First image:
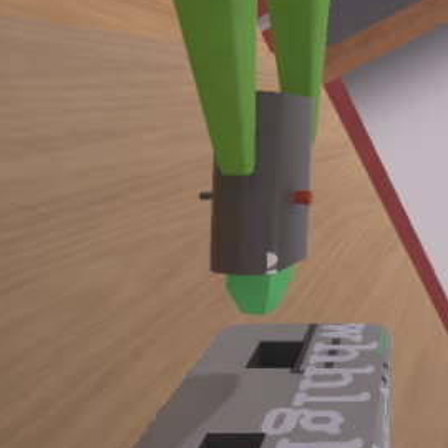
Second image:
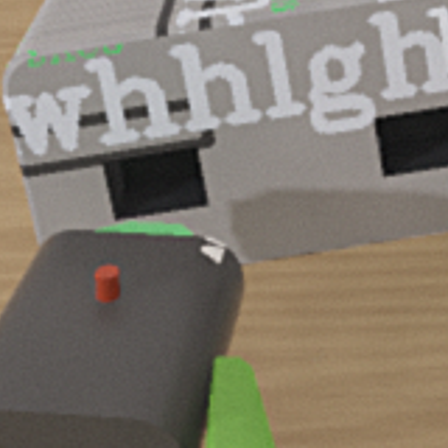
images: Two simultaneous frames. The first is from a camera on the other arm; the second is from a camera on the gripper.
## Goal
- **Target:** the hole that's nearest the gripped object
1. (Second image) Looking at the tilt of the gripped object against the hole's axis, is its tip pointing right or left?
Right
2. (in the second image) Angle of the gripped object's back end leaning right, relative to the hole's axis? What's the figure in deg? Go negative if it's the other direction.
-6
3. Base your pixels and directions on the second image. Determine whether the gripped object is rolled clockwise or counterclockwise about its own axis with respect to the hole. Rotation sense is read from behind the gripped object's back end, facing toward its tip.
Clockwise
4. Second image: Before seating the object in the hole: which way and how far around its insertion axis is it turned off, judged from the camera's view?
clockwise 10°
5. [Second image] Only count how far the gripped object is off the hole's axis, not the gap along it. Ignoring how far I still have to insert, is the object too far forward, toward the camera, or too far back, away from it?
It's too far back.
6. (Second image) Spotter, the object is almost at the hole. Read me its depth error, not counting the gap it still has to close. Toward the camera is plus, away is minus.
-2.0 mm
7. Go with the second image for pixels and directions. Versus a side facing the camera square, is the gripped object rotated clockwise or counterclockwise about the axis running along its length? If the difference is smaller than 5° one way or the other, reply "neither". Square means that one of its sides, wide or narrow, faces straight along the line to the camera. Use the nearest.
Counterclockwise
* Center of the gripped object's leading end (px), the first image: [259, 310]
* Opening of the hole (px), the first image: [276, 354]
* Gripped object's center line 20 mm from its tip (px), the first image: [264, 186]
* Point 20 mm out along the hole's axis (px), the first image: [274, 234]
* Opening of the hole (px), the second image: [155, 183]
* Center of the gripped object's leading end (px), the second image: [156, 238]
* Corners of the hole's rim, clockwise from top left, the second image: [101, 161], [197, 146], [209, 205], [114, 221]
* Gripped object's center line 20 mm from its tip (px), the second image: [105, 355]
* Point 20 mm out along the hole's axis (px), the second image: [129, 288]
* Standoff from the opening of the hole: 7.6 mm
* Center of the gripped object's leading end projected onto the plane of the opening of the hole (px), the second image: [164, 201]
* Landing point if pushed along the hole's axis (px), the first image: [260, 355]
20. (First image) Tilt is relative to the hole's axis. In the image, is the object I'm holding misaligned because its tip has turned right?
No
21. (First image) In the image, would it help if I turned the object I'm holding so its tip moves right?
Yes
